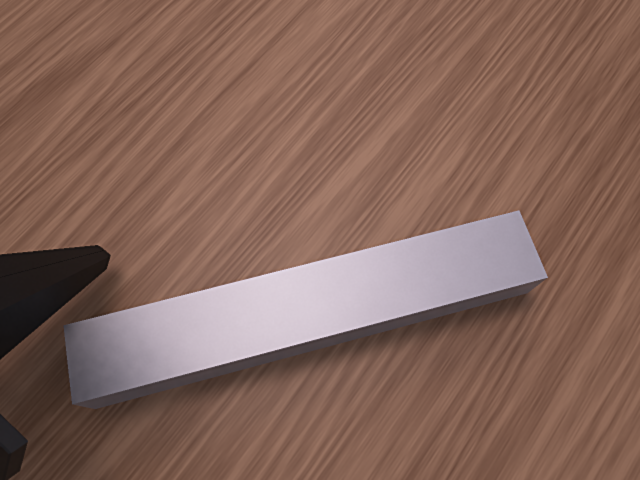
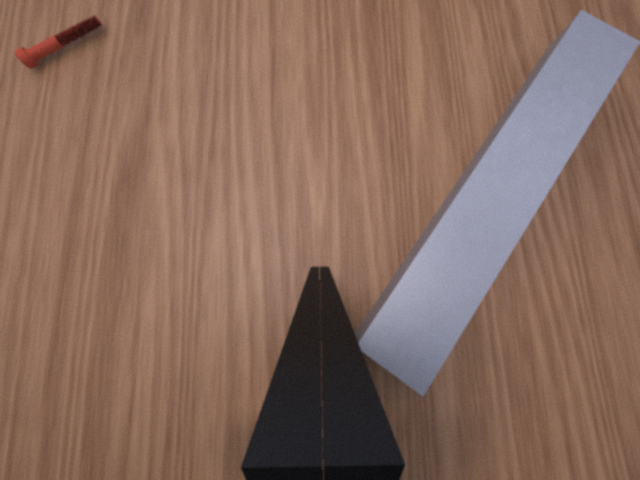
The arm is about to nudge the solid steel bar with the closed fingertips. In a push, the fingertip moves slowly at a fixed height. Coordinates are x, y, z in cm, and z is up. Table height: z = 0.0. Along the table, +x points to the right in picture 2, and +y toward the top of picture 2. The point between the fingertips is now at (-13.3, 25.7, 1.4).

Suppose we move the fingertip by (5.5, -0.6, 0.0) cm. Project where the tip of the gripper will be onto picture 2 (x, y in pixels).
(447, 285)

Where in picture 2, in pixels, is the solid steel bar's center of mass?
(496, 189)

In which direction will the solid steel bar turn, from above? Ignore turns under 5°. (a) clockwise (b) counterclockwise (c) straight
b
